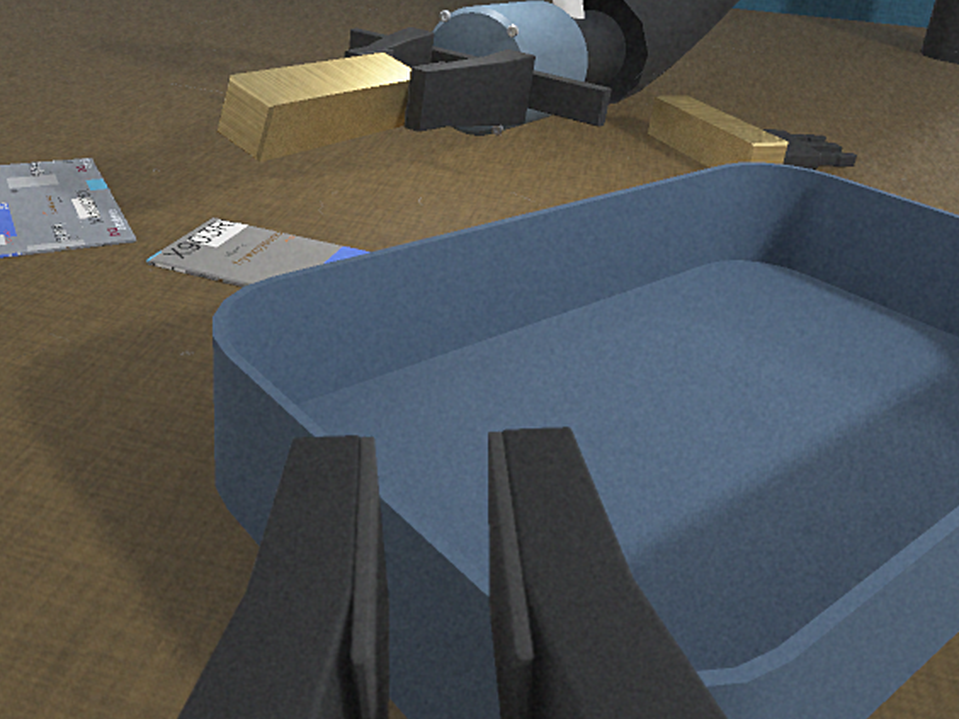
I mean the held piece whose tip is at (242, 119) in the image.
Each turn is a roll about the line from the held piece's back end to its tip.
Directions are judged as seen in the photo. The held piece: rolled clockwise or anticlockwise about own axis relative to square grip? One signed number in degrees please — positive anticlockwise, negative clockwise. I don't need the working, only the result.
-14.6
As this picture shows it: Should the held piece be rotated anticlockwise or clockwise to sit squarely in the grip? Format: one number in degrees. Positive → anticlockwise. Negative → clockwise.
14.6
